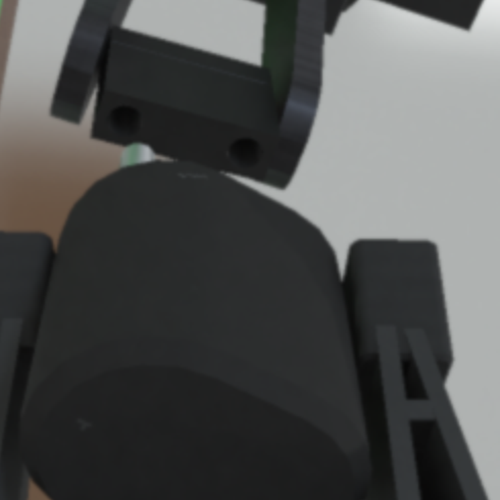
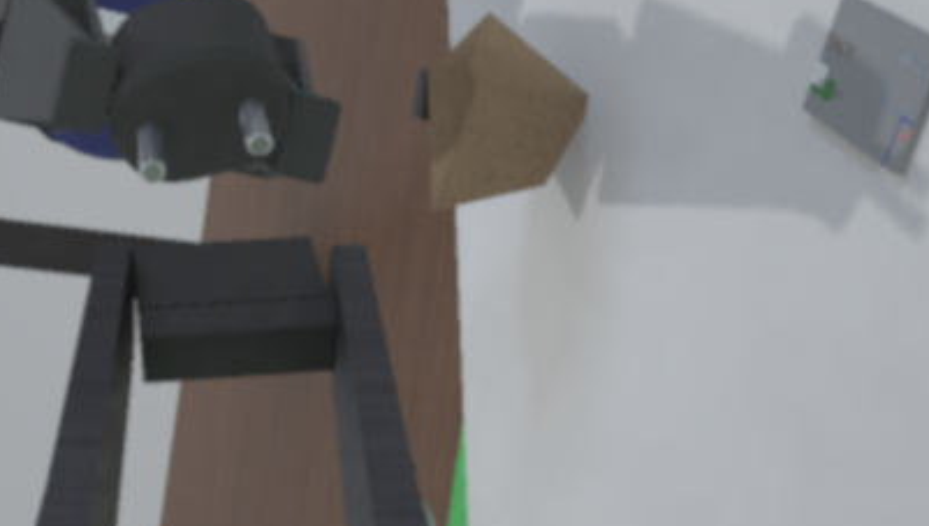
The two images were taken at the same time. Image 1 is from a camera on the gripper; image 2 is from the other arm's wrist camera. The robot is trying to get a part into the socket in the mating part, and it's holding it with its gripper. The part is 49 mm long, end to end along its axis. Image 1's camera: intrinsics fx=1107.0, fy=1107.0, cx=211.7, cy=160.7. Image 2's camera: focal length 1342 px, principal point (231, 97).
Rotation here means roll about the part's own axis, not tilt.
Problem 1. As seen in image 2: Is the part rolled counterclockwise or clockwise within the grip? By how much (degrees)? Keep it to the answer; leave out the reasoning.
30 deg counterclockwise

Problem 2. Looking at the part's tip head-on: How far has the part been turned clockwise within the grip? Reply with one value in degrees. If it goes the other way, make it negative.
-30
